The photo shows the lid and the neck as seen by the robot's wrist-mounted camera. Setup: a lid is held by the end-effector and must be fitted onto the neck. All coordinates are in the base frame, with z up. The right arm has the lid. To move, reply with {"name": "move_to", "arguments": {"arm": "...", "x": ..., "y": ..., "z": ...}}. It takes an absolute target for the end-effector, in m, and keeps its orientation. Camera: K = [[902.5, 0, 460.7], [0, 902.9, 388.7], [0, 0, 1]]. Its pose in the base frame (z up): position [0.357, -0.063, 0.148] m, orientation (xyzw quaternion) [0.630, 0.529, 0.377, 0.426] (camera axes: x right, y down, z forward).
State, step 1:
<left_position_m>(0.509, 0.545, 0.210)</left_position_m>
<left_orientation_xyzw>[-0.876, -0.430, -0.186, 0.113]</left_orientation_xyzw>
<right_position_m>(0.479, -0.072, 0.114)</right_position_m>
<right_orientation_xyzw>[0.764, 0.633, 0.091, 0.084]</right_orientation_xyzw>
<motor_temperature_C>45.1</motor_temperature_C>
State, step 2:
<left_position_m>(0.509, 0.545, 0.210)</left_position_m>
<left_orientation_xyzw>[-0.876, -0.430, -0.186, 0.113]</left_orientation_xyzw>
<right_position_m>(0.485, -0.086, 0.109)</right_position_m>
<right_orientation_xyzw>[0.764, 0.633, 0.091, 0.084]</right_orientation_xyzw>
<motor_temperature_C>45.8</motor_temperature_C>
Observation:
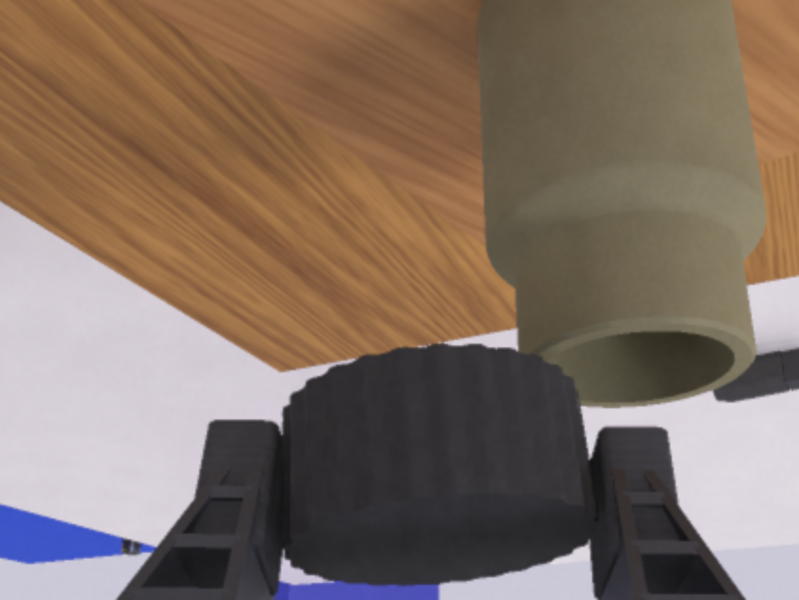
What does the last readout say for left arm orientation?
[-0.876, -0.430, -0.186, 0.113]
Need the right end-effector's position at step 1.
(0.479, -0.072, 0.114)
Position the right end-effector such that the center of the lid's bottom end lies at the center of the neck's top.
{"name": "move_to", "arguments": {"arm": "right", "x": 0.501, "y": -0.054, "z": 0.098}}
